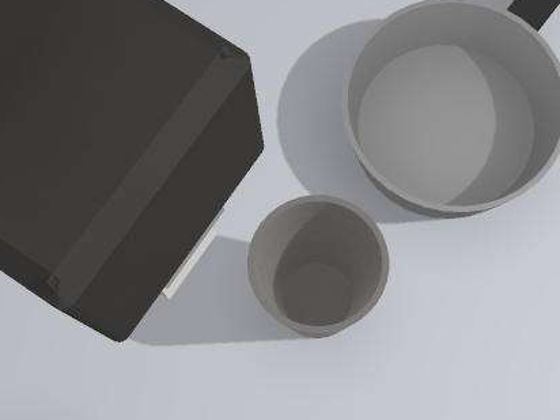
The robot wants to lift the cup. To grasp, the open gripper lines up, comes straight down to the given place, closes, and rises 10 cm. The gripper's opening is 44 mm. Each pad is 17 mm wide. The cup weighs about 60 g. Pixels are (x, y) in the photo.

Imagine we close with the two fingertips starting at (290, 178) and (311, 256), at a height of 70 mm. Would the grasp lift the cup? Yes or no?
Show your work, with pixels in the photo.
Way in: clear.
The fingers overlap it by 24 mm from their tips.
Width at the pads: 7 mm
Once gripped, the pads press on it about 10° from head-on.
Weight: about 60 g
Center of mass: (317, 282), 32 mm horizontally from the middle of where it's gripped
The pads can hold that.
Answer: Yes
